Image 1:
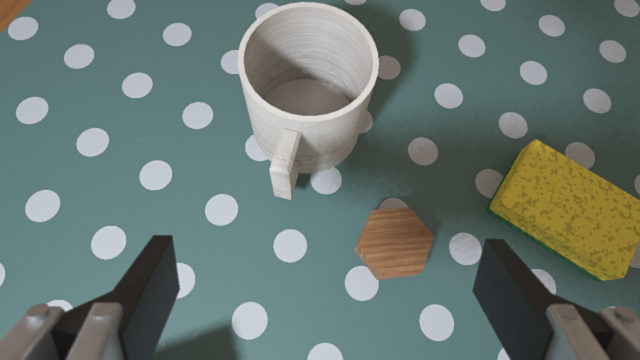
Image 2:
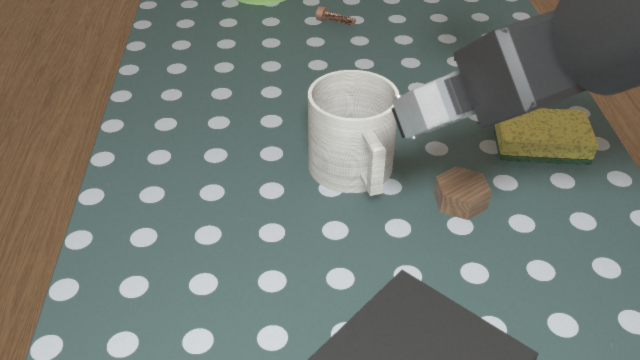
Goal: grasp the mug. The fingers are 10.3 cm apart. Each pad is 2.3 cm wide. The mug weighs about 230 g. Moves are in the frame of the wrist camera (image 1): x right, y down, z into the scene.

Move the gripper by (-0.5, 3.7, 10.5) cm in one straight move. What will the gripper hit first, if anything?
Nothing
